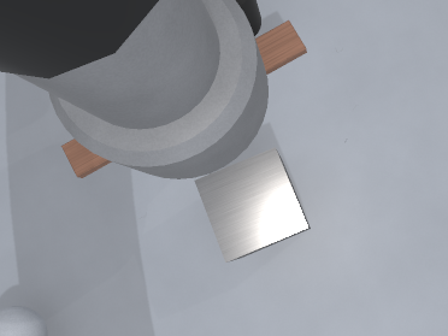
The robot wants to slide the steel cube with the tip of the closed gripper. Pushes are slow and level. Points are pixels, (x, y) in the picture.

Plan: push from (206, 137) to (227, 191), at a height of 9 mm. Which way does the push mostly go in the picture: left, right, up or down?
down

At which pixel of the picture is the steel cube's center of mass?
(257, 206)

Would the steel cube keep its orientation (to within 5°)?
No
